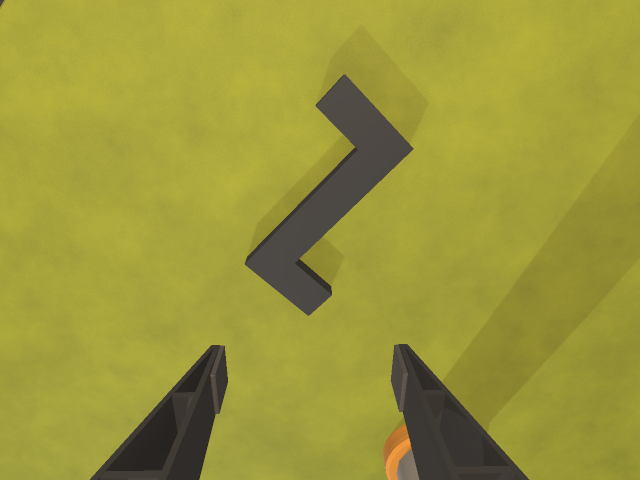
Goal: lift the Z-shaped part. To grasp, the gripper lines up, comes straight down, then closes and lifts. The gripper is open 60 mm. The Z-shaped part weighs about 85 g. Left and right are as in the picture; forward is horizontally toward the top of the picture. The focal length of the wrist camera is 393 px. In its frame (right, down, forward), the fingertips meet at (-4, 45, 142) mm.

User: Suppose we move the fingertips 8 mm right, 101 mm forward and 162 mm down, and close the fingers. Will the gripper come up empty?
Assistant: Yes.
